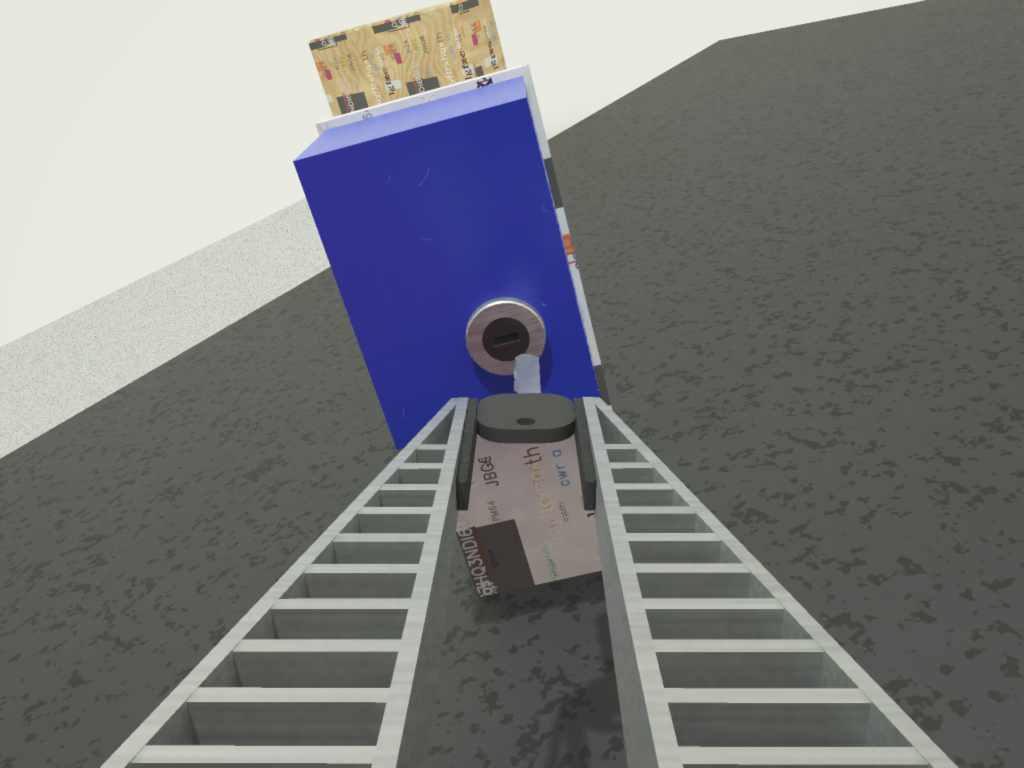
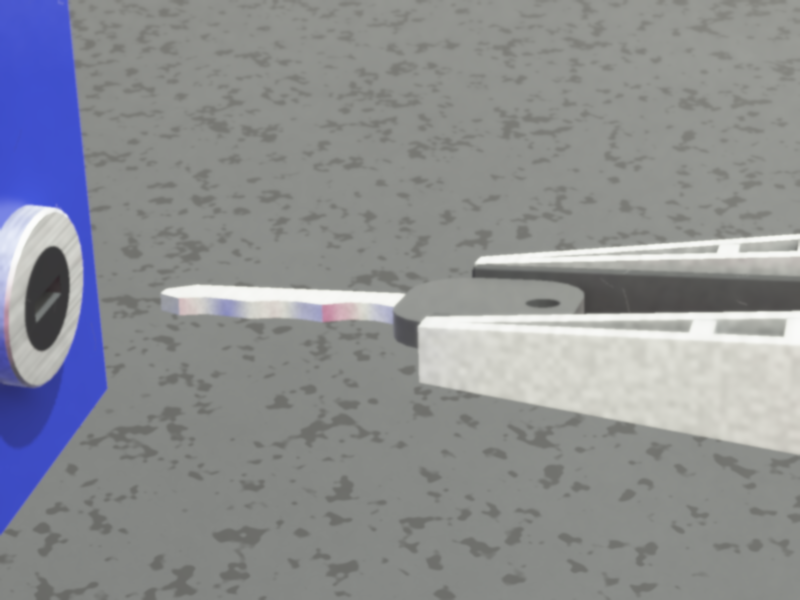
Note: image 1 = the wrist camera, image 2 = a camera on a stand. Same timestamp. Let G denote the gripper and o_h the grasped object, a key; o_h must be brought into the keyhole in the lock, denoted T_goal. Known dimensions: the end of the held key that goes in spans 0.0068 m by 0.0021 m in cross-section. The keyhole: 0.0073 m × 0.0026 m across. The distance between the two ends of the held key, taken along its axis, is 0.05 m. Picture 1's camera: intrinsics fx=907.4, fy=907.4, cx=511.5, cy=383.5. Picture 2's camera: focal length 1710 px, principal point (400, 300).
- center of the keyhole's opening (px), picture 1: (505, 339)
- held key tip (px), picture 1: (525, 357)
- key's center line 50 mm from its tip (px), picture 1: (525, 435)
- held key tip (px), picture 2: (164, 299)
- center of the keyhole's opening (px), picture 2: (47, 298)
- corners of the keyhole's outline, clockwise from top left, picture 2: (58, 274), (61, 293), (36, 323), (33, 303)
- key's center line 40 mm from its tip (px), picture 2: (489, 314)
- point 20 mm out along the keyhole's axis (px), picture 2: (206, 318)
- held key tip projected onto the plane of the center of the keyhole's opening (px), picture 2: (64, 287)
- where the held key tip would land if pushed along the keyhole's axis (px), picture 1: (524, 338)

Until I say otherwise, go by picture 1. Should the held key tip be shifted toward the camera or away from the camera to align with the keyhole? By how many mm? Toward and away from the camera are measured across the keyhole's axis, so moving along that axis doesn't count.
0.0 mm

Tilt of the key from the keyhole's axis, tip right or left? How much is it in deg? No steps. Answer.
right, 1.1°

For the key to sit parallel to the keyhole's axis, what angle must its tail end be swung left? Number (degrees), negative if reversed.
-1.1

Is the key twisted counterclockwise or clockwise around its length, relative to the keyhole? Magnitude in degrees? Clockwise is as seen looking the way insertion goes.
clockwise, 14.2°

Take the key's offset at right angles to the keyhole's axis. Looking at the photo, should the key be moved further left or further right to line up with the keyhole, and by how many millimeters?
Further left, 4.9 mm

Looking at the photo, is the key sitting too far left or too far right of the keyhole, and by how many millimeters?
Too far right, 4.9 mm

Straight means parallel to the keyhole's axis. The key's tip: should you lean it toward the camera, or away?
toward

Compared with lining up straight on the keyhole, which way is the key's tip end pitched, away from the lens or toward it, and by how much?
Away from the lens, 4.9°

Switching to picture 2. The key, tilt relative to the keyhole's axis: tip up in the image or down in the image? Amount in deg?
down, 4.3°

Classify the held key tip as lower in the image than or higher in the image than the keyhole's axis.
higher

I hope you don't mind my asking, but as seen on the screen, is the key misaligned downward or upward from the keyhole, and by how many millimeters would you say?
Upward, 1.6 mm
